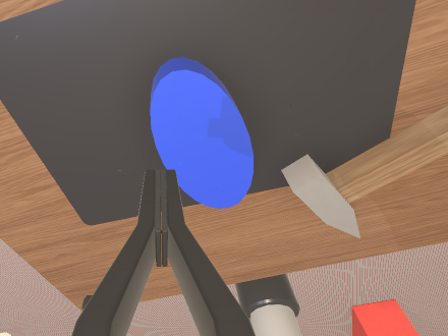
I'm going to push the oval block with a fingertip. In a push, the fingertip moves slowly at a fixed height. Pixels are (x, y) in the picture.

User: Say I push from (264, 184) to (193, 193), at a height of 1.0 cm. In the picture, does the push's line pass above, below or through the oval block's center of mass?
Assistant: Below it

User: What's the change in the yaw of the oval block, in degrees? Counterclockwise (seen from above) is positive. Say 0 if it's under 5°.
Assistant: -32
